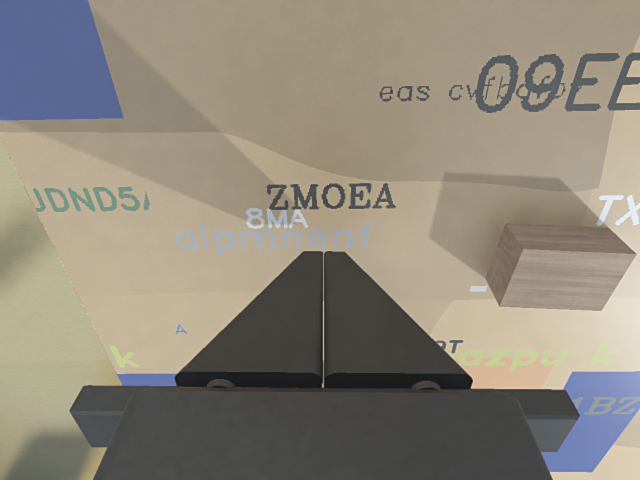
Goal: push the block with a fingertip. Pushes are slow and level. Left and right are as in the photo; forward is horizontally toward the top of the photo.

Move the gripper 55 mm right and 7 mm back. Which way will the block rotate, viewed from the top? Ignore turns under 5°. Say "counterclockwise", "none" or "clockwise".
counterclockwise
